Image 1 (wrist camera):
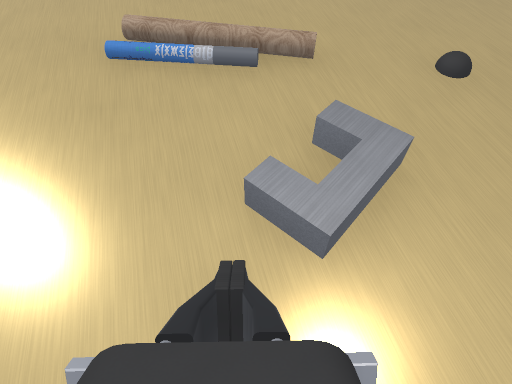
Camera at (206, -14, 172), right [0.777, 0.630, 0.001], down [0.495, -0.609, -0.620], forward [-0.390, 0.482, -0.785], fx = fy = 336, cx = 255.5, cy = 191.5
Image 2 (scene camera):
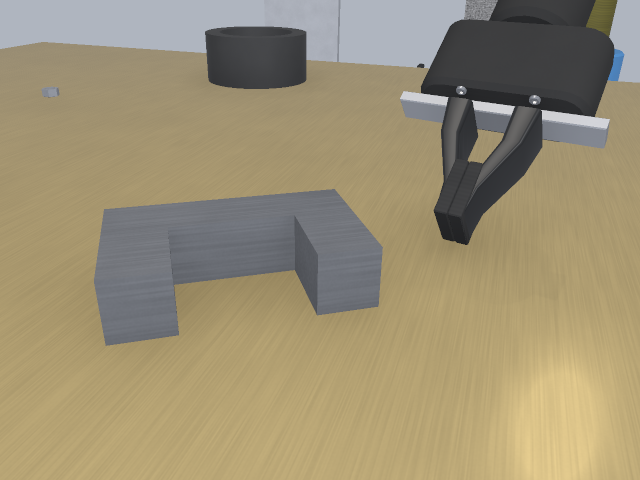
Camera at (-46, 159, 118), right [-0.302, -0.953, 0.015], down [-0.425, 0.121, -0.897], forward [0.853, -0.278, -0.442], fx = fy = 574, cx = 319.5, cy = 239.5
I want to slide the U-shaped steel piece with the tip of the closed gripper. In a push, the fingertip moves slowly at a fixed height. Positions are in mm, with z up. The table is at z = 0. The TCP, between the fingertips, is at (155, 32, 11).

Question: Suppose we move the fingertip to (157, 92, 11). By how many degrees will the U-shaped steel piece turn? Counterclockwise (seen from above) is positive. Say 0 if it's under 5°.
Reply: 0

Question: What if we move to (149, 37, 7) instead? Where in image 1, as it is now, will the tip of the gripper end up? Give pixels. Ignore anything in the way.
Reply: (231, 273)

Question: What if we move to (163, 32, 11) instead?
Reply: (245, 294)
